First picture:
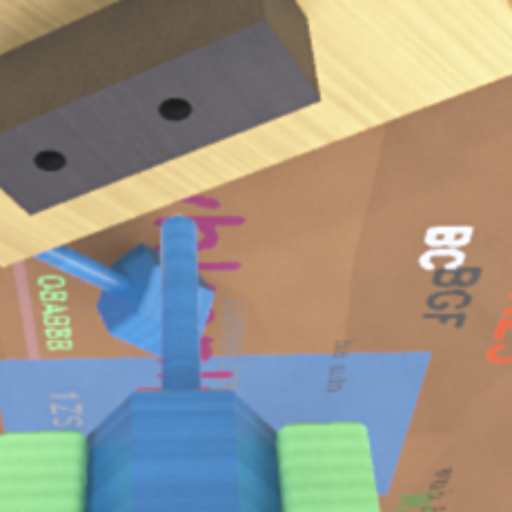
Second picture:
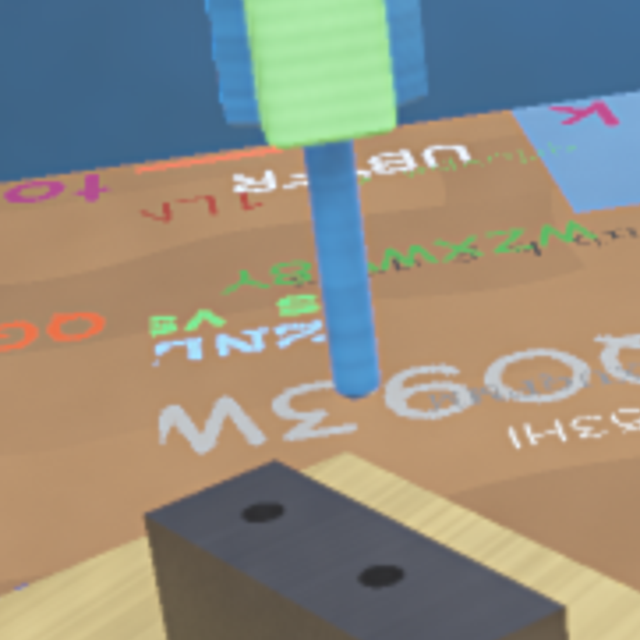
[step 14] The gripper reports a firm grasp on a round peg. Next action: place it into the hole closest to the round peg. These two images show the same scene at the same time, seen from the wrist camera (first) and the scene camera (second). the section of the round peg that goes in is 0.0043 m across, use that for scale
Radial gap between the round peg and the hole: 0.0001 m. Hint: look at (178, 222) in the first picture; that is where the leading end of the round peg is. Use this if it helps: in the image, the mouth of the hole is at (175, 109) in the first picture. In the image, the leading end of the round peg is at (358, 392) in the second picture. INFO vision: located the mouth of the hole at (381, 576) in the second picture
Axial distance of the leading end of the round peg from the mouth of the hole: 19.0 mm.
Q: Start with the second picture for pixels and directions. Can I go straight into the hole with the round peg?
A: Yes. It's lined up and straight, so slide it straight in.
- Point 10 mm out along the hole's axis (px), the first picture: (176, 165)
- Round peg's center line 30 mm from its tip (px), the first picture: (182, 460)
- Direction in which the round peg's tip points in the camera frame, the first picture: [-0.03, -0.67, 0.74]
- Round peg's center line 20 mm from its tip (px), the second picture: (331, 175)
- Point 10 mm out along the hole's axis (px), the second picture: (369, 481)
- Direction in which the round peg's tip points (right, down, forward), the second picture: [0.10, 0.83, 0.55]
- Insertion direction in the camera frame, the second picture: [0.10, 0.83, 0.56]
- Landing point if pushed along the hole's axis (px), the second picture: (380, 576)
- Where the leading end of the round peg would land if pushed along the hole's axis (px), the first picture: (176, 109)
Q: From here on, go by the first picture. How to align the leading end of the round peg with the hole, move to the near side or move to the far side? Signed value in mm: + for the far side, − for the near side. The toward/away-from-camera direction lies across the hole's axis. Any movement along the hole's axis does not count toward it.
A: -0.1
